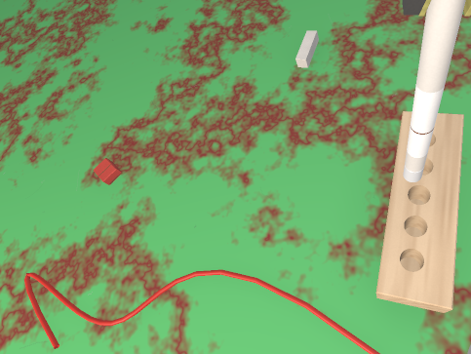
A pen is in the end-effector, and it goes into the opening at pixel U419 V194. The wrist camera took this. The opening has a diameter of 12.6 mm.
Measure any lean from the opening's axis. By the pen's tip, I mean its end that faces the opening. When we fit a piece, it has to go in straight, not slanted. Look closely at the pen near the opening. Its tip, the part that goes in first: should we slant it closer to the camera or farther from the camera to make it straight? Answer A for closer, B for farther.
B

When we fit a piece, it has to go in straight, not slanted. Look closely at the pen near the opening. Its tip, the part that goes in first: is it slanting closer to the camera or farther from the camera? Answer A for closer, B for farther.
A

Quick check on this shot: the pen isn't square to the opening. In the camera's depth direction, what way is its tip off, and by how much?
Toward the camera, 3.3°

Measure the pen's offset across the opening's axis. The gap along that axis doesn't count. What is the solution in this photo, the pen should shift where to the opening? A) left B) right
B

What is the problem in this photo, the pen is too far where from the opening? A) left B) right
A

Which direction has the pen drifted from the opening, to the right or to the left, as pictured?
It has drifted to the left.

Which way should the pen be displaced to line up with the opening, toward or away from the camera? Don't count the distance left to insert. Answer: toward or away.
toward

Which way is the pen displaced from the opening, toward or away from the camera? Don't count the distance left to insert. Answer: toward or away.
away

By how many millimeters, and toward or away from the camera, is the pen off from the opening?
7.3 mm away from the camera.
